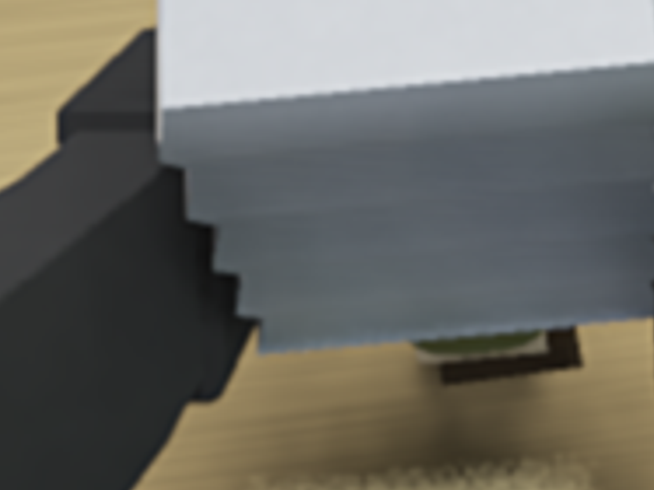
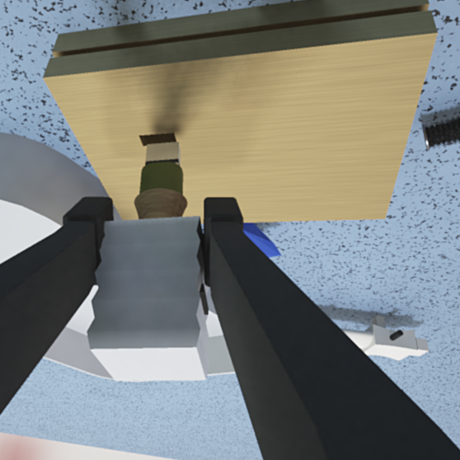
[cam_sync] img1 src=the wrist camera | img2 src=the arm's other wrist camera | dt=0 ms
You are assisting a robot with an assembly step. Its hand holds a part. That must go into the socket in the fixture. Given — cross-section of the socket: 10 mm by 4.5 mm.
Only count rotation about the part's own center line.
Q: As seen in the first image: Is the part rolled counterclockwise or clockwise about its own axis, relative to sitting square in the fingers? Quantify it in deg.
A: Counterclockwise, 6°
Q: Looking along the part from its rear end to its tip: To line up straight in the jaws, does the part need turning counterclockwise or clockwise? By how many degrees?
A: Clockwise, 6°
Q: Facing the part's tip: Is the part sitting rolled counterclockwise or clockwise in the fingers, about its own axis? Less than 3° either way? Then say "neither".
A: Clockwise
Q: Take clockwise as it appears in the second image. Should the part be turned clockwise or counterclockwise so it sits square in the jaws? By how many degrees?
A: Clockwise, 6°
